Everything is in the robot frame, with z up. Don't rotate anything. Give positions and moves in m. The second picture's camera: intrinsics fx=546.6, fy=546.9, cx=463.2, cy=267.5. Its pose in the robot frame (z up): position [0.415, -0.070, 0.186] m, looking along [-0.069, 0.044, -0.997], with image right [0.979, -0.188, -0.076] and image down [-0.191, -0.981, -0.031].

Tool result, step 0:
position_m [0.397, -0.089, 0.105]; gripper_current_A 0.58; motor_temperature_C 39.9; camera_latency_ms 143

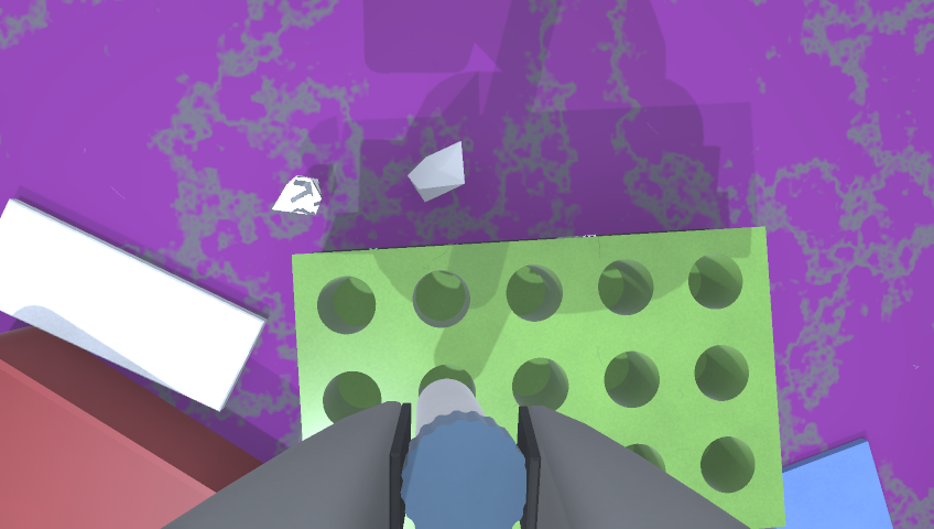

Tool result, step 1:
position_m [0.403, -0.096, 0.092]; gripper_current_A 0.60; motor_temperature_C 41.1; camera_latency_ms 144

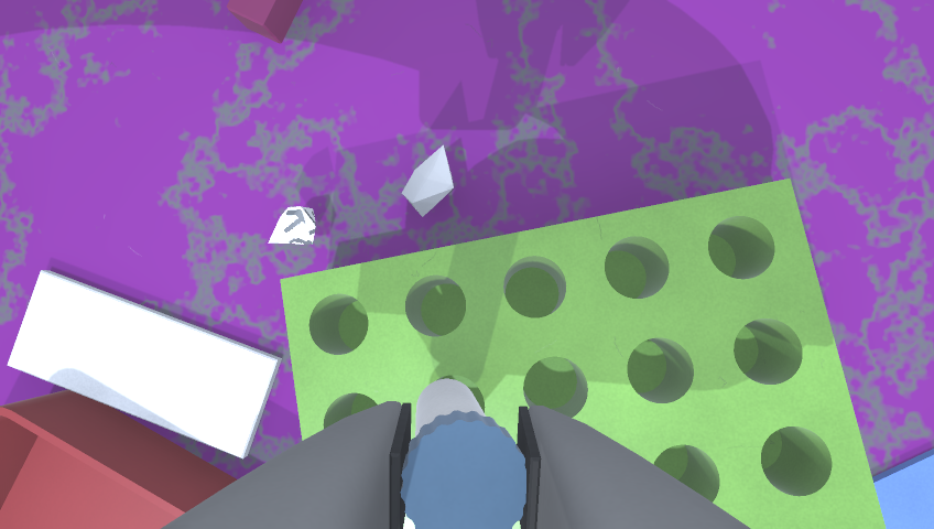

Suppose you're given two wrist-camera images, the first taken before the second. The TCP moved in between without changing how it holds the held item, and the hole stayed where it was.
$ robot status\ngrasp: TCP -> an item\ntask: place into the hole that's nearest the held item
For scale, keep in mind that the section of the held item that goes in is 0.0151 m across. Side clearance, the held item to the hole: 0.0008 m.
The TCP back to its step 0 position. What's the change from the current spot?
[-0.006, 0.007, 0.013]
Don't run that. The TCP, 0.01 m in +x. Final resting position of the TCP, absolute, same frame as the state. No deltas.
[0.413, -0.096, 0.092]
